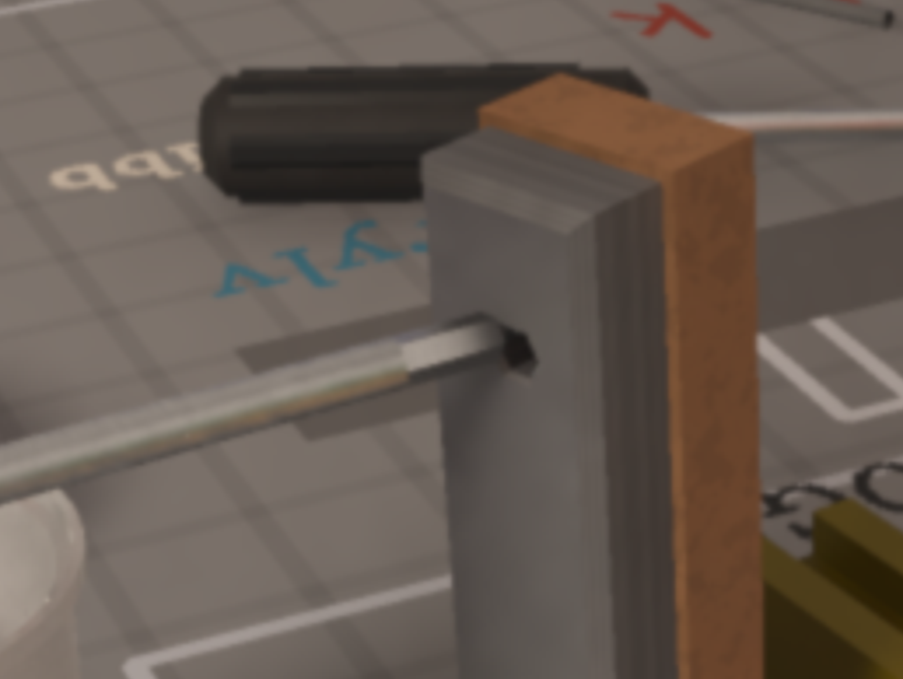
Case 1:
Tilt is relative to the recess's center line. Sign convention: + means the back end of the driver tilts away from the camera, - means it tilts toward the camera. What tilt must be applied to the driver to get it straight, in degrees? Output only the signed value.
-6
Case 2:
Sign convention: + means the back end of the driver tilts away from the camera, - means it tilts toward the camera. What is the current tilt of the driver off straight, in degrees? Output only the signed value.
+6
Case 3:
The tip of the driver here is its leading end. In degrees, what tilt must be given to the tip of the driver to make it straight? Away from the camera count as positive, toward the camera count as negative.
+6°
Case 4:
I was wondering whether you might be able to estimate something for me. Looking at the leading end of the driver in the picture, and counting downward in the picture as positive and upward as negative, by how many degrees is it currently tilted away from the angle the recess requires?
+9°
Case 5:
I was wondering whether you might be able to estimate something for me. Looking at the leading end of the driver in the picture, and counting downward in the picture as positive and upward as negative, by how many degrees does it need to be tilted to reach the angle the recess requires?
-9°
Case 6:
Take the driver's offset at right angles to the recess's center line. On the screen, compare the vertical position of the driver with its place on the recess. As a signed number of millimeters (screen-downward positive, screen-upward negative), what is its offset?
-2 mm
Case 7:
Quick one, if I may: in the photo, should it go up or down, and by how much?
Down, 2 mm
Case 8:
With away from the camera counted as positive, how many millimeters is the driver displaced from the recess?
1 mm
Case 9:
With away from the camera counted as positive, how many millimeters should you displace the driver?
-1 mm
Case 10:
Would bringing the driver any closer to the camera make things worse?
No
